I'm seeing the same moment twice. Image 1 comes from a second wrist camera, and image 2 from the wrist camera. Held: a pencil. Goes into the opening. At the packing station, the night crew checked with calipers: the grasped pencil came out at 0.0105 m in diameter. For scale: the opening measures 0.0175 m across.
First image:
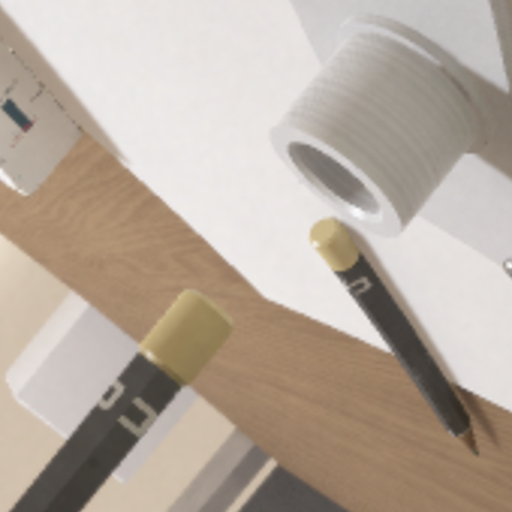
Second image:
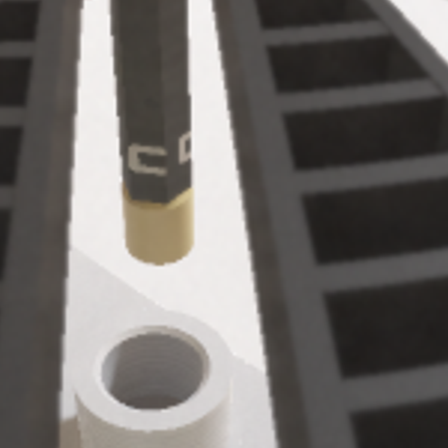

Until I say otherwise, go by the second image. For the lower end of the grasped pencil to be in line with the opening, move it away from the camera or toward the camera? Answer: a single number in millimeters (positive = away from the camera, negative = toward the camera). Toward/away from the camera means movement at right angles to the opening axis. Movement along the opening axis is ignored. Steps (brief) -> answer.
The second image: leading end at [159, 245], opening at [152, 367]
The first image: leading end at [213, 305], opening at [334, 182]
Let g be the gap along the axis, d the offset away from the second image's camera, and s the offset to the right in the second image
s ≈ 2.2 mm
In the second image it looks 19.4 mm out along the axis: 0.59 g + 0.81 d - 0.01 s = 19.4
In the first image it looks 28.7 mm out along the axis: 0.95 g + 0.29 d - 0.06 s = 28.7
Solving: g = 29.6 mm, d = 2.4 mm
Answer: -2.4
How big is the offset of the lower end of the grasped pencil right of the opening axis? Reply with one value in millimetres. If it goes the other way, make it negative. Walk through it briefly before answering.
Leading end at [159, 245], opening at [152, 367]
Gap along the axis ≈ 29.5 mm
Pushed straight in, it lands at [164, 355]
Its miss has a component of 13.1 px right
Scale that way ≈ 5.92 px/mm
Offset = 13.1 / 5.92 = 2.2 mm
Answer: 2.2
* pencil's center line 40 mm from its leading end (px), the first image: [61, 491]
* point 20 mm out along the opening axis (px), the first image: [262, 271]
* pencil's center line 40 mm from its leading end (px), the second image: [149, 38]
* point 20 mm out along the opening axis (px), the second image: [148, 296]
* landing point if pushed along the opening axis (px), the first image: [320, 174]
